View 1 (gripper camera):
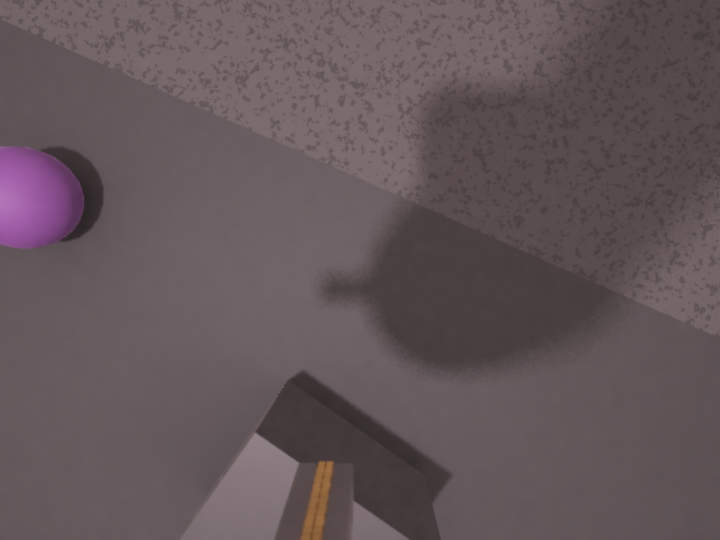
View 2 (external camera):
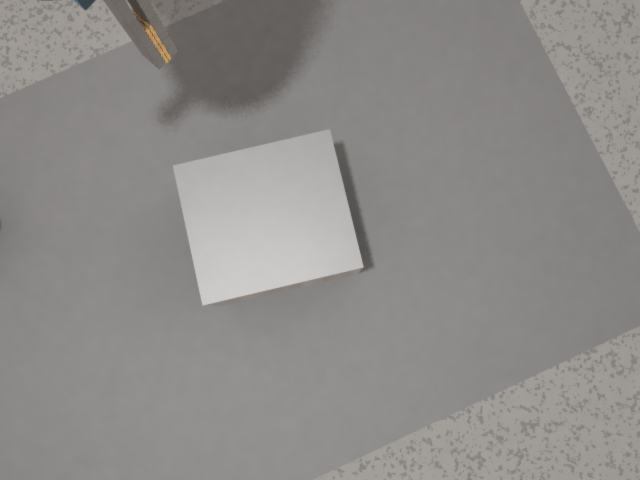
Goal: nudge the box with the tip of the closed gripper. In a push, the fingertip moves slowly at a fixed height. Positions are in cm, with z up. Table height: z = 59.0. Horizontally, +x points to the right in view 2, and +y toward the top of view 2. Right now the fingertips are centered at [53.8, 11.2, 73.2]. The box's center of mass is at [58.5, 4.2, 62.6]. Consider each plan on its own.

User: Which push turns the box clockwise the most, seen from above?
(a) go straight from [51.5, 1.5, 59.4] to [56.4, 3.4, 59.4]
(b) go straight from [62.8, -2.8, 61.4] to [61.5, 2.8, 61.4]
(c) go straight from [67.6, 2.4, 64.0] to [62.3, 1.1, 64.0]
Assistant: (c)
